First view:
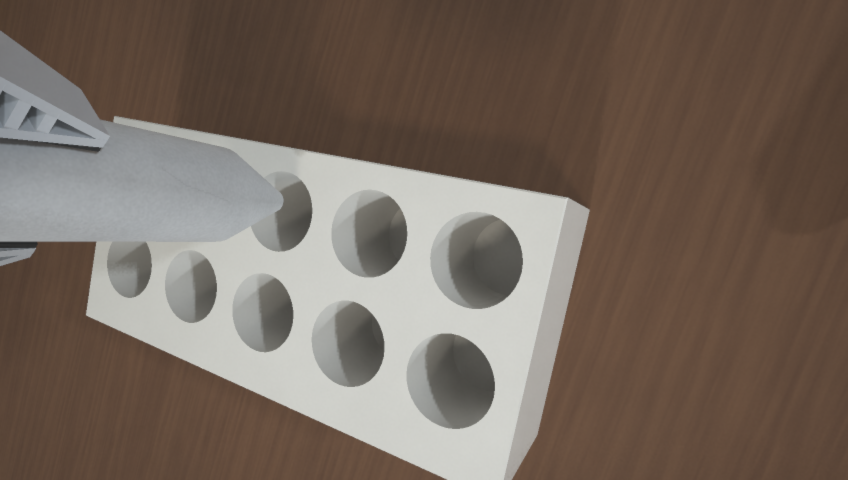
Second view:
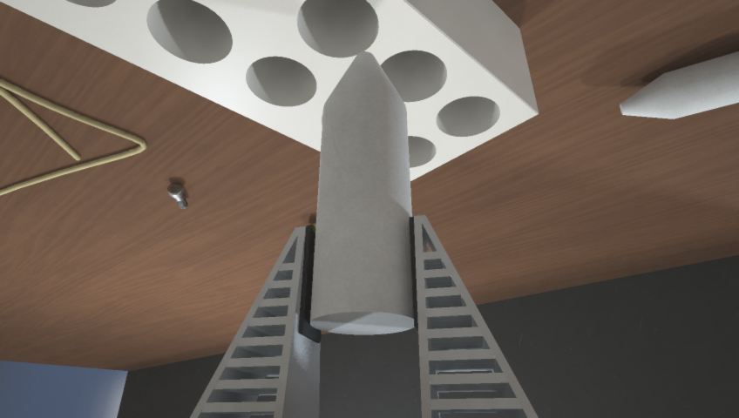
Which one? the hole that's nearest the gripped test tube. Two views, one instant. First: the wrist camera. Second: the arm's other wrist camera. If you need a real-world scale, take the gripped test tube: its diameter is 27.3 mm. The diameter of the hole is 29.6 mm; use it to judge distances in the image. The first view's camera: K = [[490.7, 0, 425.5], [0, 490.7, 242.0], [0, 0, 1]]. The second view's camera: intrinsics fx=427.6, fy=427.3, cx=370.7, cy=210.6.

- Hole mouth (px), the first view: (279, 211)
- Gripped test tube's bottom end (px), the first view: (275, 200)
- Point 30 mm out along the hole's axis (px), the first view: (213, 206)
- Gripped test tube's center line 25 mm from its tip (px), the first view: (215, 194)
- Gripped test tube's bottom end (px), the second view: (365, 59)
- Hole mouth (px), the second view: (338, 26)
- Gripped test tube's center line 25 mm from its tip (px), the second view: (364, 114)
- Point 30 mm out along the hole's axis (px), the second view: (335, 89)
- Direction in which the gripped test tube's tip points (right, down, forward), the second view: [0.00, -0.89, 0.45]
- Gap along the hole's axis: 13.4 mm
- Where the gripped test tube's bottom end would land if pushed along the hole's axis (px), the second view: (365, 32)
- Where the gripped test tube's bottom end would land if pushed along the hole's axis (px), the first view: (301, 203)

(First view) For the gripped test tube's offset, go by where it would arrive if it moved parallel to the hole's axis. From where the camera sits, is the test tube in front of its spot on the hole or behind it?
in front

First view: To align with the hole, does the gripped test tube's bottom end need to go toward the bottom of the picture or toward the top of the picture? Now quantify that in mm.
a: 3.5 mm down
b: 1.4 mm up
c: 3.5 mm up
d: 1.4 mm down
a

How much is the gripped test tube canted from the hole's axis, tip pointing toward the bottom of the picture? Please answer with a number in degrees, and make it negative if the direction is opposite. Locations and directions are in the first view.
0
